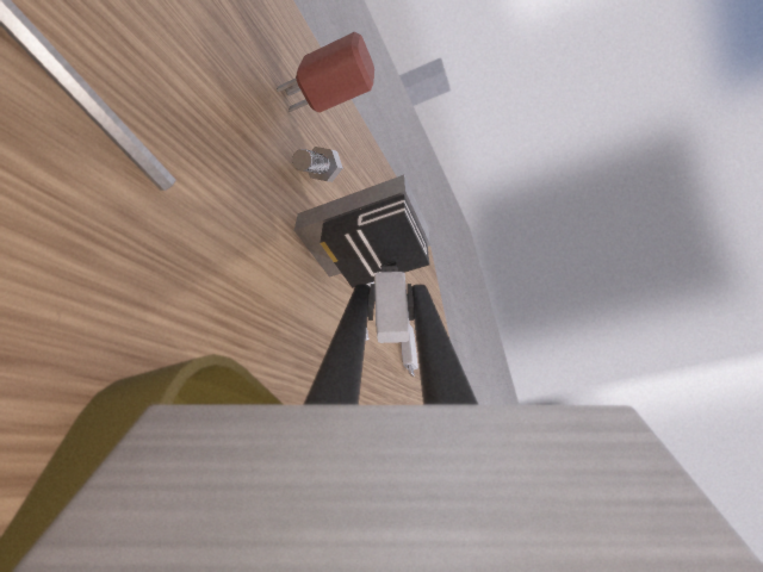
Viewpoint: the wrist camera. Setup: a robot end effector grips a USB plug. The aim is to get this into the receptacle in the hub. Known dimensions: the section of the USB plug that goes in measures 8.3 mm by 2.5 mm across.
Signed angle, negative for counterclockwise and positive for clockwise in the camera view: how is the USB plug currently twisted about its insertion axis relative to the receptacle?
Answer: 22.5°
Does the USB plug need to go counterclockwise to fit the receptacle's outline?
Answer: Yes
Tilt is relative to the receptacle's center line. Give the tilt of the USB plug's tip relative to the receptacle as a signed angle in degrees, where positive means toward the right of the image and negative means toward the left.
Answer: -1.6°
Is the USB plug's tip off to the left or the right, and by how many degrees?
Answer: The left, 1.6°
